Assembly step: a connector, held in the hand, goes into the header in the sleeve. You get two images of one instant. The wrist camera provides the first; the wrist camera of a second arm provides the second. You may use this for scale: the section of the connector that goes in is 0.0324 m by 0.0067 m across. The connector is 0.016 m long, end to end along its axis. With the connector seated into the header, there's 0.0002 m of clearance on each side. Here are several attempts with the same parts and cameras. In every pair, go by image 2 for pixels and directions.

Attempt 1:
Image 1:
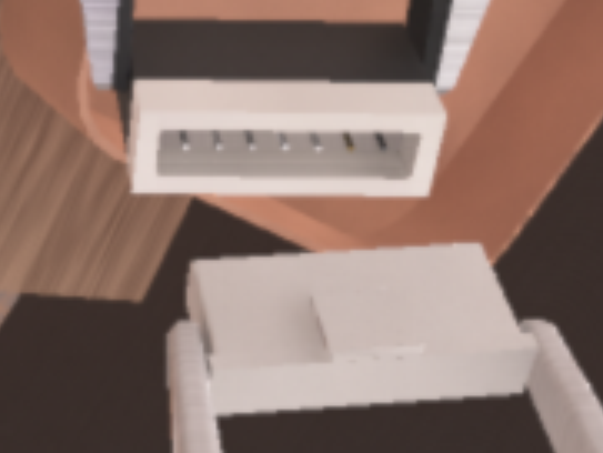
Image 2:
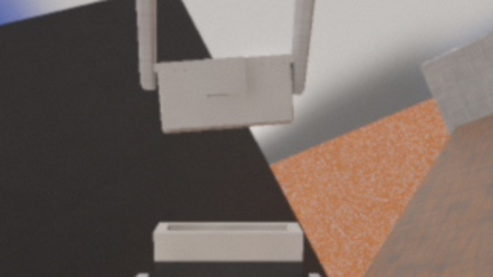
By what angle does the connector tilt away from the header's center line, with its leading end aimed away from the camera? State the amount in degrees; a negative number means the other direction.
-8
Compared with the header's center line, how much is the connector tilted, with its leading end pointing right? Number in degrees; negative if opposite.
4
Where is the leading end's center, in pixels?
(228, 127)
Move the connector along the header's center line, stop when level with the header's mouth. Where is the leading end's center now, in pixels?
(228, 229)

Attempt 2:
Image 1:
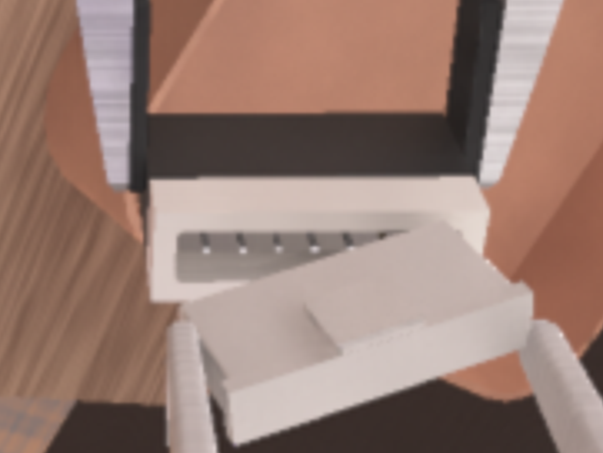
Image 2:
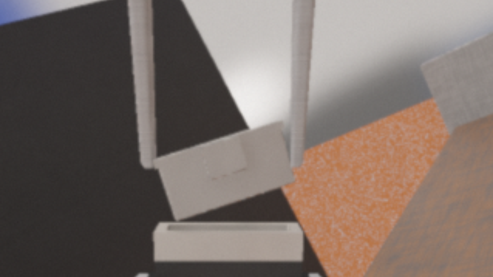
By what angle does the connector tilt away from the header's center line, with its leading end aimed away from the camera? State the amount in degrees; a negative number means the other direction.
0
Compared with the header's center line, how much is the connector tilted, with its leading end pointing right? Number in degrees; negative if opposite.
17
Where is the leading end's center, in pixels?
(234, 199)
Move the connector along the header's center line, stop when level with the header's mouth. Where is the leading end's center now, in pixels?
(234, 228)

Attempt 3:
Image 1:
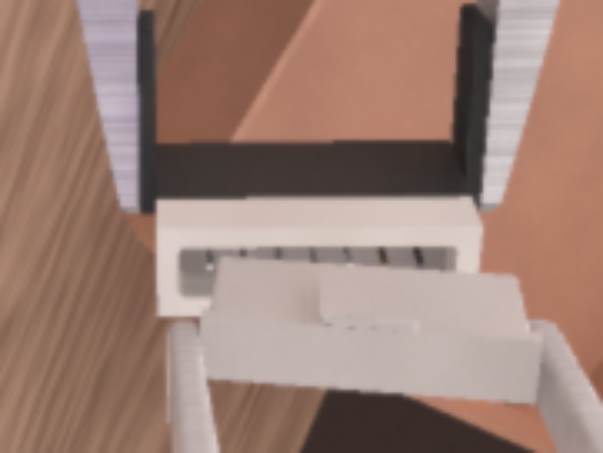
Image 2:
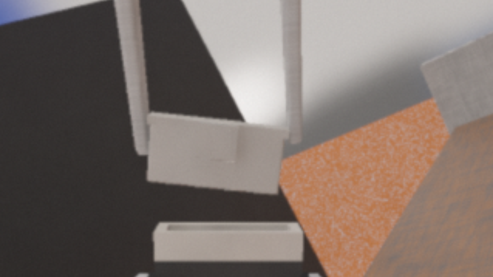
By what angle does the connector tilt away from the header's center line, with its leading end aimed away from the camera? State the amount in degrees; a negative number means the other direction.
6
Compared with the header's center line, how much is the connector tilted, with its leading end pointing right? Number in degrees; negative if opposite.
-6
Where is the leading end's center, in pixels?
(213, 185)
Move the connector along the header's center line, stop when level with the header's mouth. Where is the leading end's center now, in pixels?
(213, 231)

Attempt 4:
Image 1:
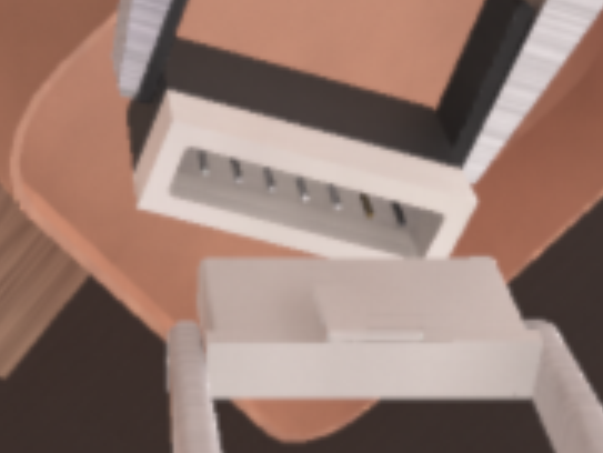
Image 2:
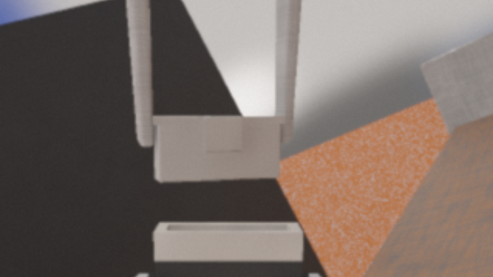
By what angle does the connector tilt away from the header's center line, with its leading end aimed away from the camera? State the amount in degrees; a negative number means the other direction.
0
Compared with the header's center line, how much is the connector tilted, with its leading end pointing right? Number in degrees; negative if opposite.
0
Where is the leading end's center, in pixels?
(218, 178)
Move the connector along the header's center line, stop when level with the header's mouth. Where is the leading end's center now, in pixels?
(218, 226)

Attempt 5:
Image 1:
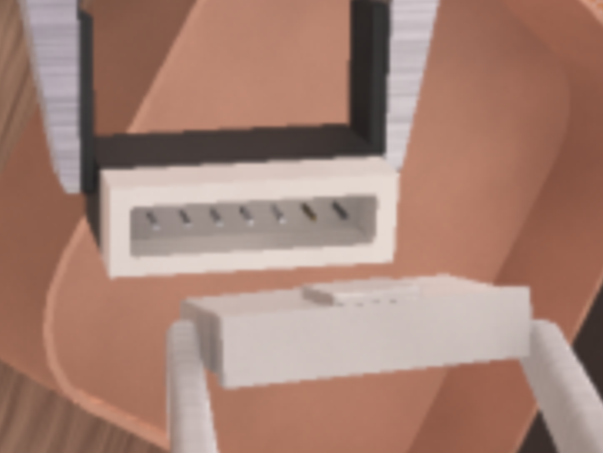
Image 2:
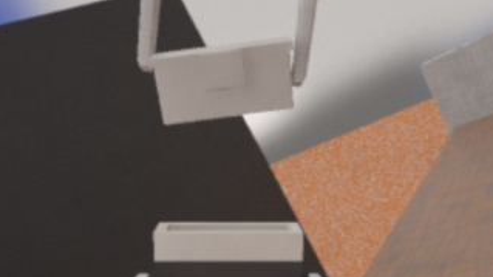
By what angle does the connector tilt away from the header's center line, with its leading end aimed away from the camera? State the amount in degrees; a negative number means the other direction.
15
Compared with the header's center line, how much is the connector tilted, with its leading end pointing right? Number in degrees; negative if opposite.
7
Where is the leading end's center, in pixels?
(228, 113)
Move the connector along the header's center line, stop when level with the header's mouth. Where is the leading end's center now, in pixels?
(228, 227)

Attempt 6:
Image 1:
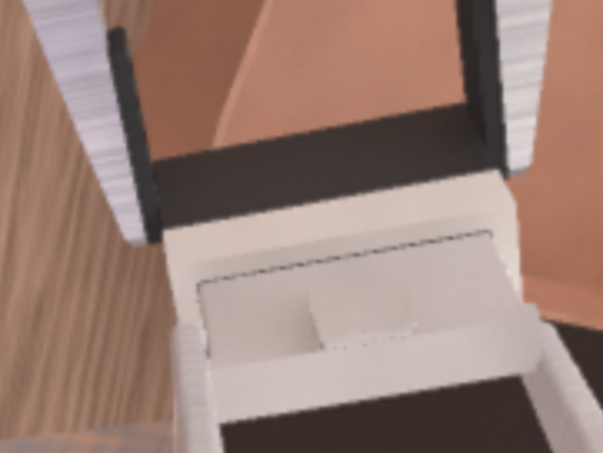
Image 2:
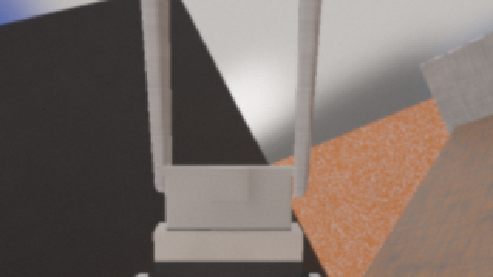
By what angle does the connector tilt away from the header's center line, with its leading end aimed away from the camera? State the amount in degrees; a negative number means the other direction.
0
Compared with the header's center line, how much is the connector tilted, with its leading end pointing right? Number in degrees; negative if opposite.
0
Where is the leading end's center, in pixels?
(228, 226)
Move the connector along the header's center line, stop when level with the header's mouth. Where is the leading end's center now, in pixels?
(228, 227)
